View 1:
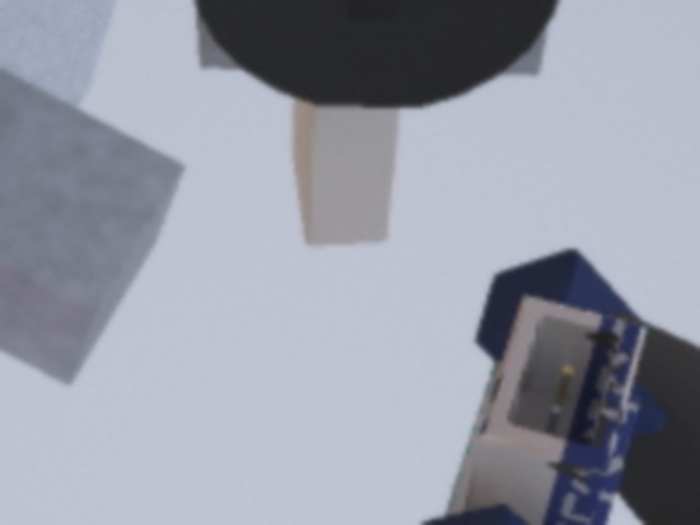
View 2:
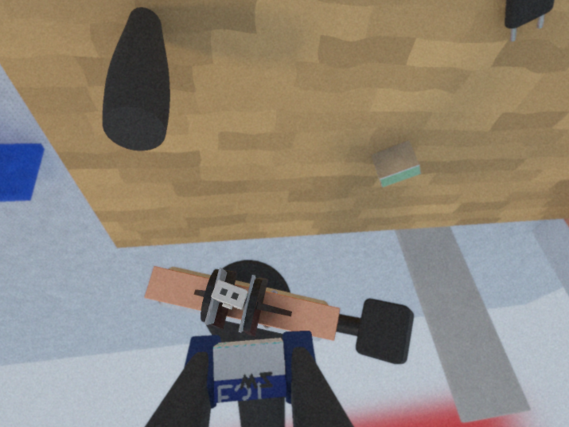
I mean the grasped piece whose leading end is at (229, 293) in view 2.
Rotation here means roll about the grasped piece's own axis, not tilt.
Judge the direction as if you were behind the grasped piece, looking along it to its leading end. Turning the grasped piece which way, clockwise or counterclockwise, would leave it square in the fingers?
clockwise

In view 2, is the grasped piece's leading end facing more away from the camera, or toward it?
toward

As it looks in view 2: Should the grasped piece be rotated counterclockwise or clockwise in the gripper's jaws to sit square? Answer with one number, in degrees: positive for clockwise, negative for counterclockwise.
-7
